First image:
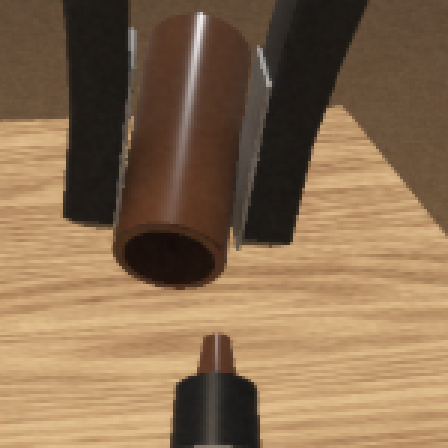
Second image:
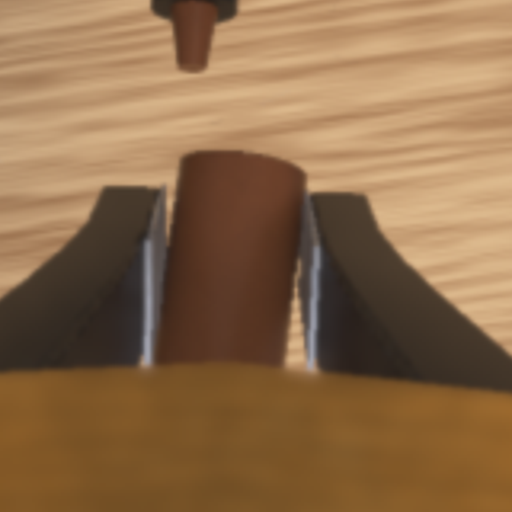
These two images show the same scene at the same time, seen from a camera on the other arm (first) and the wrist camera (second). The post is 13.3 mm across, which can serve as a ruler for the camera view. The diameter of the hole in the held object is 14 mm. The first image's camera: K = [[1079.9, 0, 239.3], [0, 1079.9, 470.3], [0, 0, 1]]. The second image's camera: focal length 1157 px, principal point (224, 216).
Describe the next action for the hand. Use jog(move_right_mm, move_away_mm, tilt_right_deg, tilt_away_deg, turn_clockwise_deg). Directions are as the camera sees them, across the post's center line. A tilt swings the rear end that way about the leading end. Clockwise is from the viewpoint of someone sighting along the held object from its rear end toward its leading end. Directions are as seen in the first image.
jog(7.4, 0.5, -5, -1, 0)
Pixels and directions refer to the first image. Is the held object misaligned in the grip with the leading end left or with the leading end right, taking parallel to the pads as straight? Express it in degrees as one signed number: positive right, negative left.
-5.4
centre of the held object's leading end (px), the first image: (169, 258)
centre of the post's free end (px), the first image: (216, 339)
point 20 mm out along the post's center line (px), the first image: (218, 225)
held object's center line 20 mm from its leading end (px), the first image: (184, 152)
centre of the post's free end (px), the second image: (192, 68)
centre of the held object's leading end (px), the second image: (243, 167)
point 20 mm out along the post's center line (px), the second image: (186, 213)
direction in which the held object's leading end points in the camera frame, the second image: [0.13, -0.97, 0.20]
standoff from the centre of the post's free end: 13.4 mm
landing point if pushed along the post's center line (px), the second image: (246, 71)
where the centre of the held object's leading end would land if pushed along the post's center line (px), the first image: (166, 336)
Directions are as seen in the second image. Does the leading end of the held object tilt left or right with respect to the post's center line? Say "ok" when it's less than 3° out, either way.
right
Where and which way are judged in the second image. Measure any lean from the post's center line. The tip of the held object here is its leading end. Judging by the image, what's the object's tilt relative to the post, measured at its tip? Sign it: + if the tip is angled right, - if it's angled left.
5.4°
